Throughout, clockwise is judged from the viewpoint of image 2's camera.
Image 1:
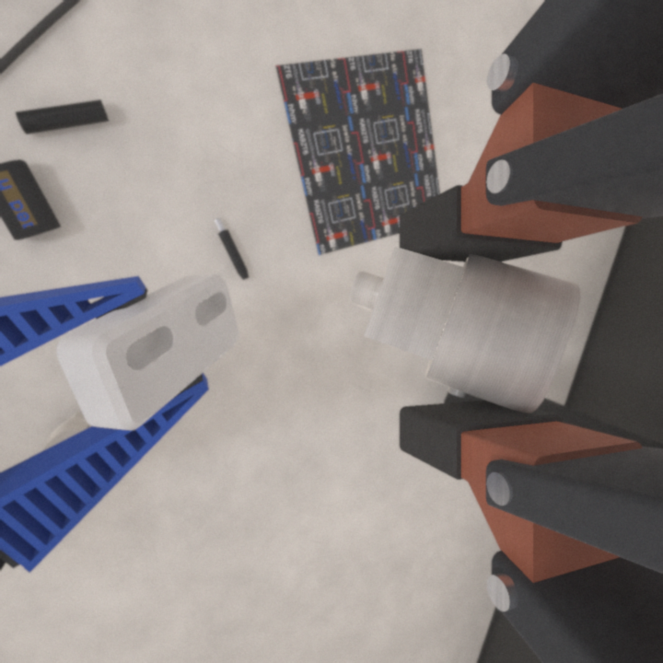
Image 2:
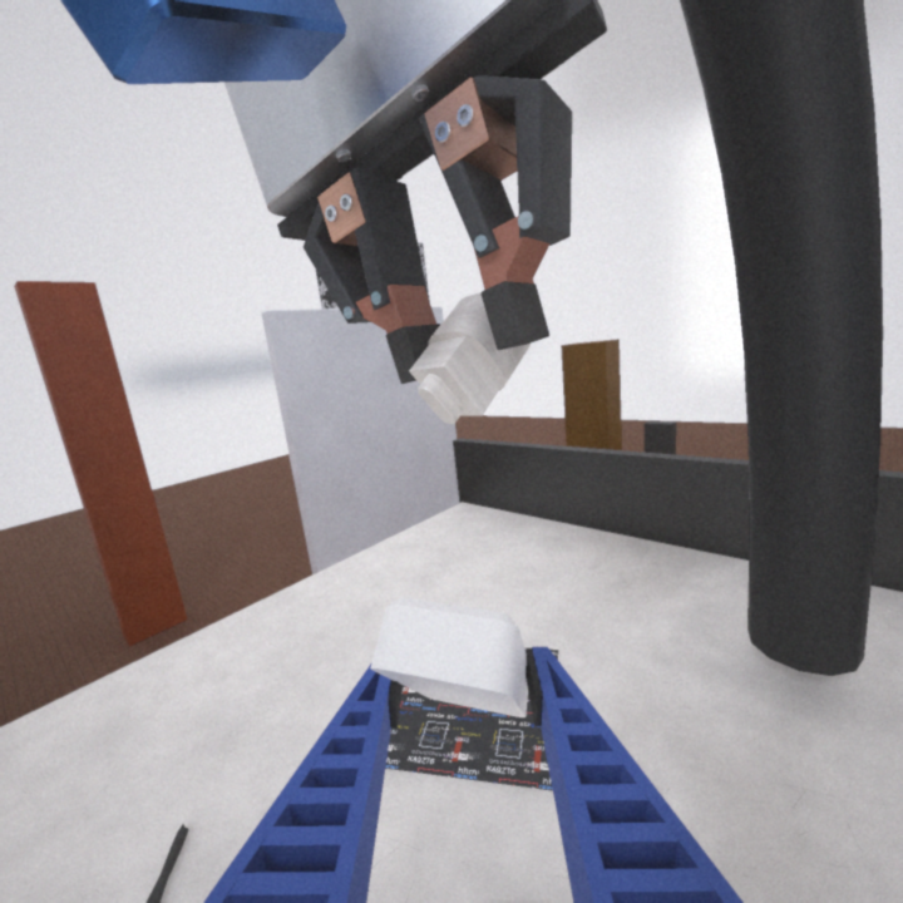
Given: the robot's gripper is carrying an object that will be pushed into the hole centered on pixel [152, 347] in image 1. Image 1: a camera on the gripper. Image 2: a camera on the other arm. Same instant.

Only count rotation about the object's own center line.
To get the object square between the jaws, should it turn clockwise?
yes

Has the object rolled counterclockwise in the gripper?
yes
